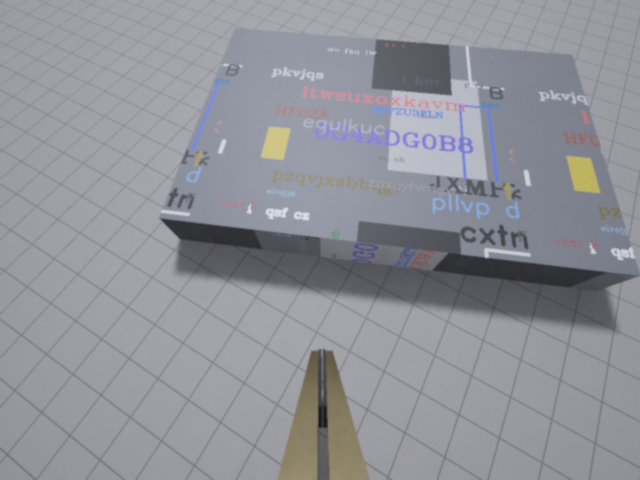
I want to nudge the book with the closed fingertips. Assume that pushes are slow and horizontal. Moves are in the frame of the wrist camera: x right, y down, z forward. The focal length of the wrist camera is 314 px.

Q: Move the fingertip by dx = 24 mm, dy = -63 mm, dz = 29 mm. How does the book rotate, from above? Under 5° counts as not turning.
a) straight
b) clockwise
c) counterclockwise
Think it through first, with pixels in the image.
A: The push goes from [322, 358] to [377, 189].
In the image, it goes mostly up.
The center of mass is at [389, 140]. Projected to the push's height, it's at [391, 134].
The push's line passes through the center of mass.
Pushing up, through the center of mass, slides it with almost no turn.
Answer: a
